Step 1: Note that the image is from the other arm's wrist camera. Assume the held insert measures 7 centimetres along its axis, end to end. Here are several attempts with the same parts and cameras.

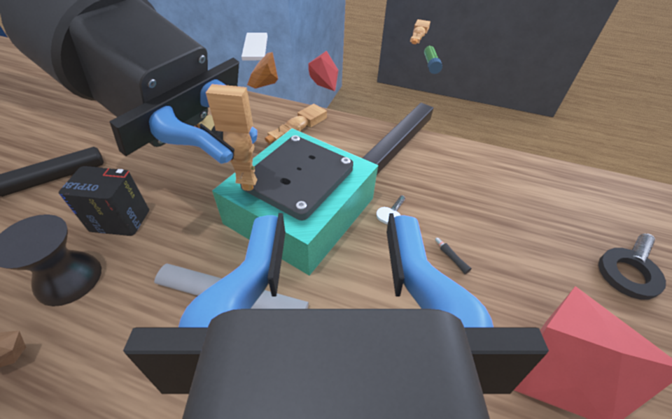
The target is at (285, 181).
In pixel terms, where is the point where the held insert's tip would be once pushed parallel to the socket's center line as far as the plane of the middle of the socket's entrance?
(248, 189)

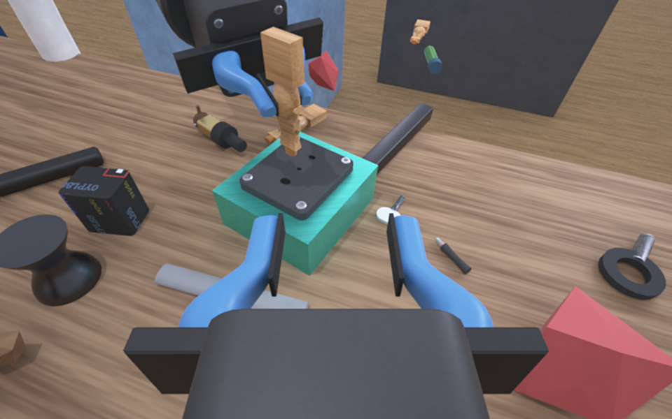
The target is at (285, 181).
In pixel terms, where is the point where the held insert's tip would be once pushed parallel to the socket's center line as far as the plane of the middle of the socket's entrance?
(293, 185)

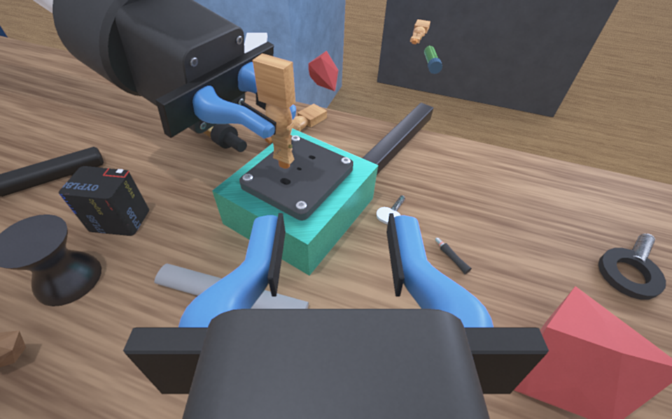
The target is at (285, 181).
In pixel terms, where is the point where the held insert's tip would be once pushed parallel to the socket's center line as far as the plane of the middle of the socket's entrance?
(285, 180)

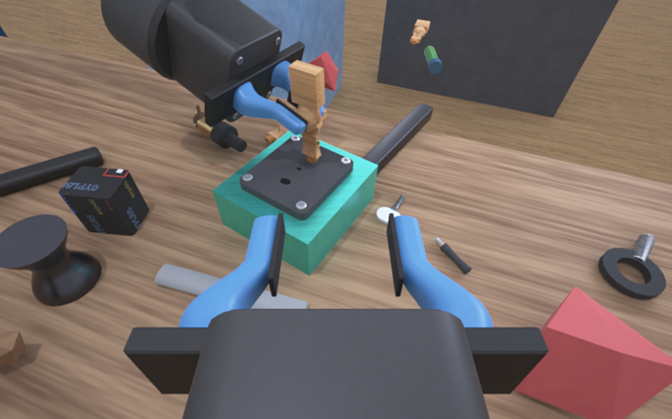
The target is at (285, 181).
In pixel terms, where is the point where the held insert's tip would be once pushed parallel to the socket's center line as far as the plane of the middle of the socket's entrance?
(312, 160)

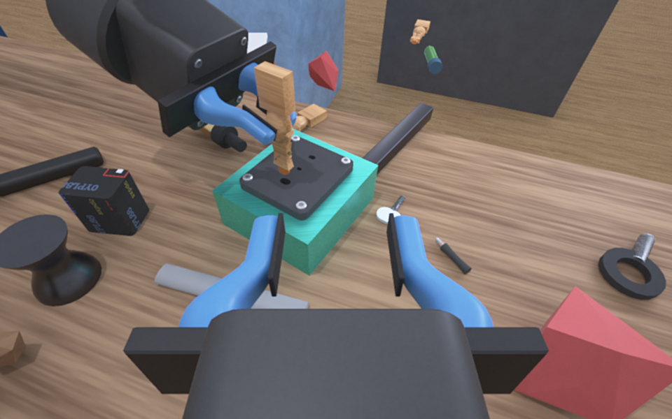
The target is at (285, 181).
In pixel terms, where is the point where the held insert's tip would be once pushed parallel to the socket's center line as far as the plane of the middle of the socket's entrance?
(285, 181)

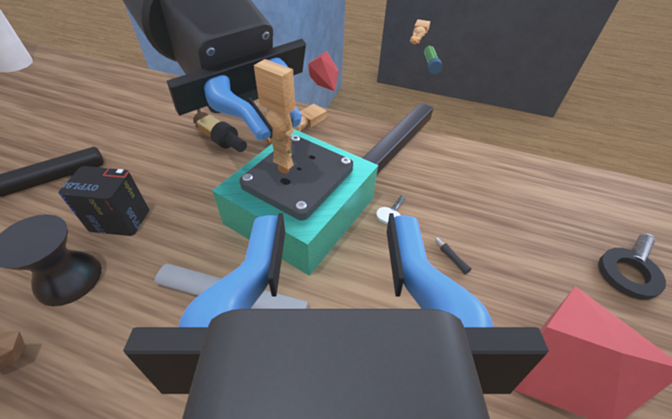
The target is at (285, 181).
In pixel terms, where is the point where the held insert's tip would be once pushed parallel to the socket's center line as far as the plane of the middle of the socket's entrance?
(285, 181)
